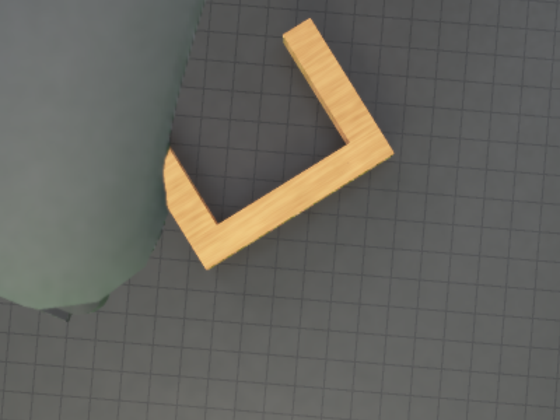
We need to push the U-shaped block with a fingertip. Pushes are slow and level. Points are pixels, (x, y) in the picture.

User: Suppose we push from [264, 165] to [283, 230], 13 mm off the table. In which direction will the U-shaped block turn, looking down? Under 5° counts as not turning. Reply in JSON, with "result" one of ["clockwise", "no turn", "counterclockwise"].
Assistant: {"result": "no turn"}
